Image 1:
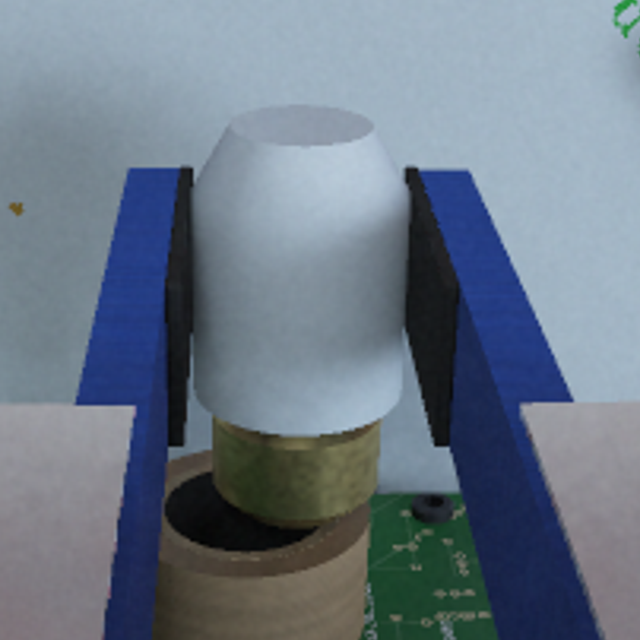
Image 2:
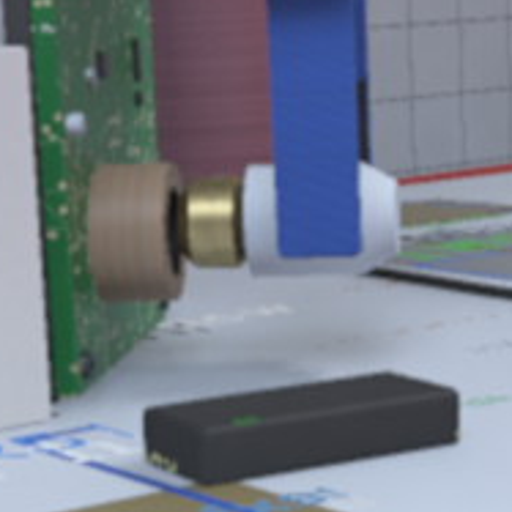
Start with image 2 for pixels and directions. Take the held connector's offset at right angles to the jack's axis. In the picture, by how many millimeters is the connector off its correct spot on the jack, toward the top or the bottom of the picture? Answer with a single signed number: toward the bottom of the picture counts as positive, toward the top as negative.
-1.6 mm
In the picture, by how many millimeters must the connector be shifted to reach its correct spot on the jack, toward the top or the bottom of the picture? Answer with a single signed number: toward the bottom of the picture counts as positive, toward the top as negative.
+1.6 mm
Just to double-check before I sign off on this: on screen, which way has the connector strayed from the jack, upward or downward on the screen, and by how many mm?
Upward, 1.6 mm
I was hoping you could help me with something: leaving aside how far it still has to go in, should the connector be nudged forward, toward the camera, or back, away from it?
back
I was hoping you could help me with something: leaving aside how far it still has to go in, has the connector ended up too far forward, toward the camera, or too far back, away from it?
forward
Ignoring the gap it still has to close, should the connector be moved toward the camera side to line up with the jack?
No
